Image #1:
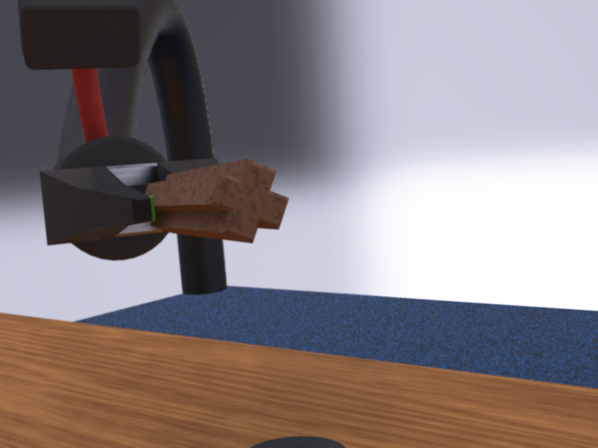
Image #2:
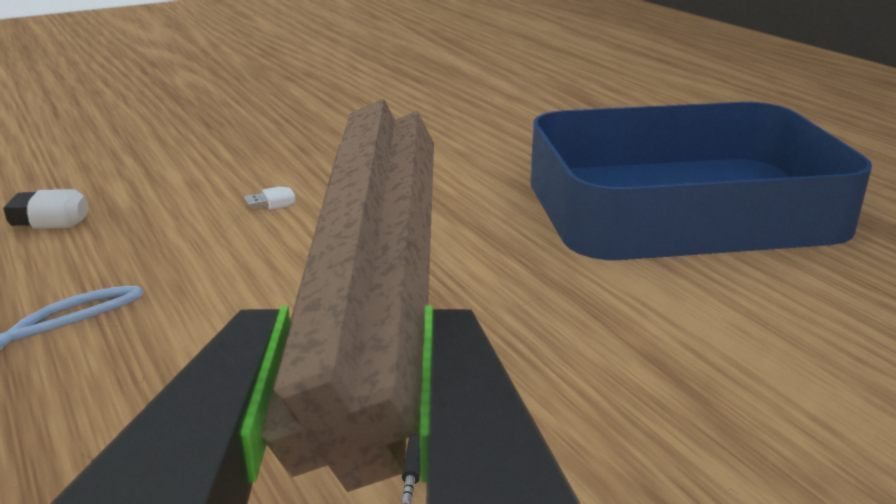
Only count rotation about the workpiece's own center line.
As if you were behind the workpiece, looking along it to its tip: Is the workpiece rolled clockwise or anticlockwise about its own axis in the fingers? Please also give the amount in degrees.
24 deg anticlockwise
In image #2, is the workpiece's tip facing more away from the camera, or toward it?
away
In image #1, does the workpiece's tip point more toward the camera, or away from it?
toward
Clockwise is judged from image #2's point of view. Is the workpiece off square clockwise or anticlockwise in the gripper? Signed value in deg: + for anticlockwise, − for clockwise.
24
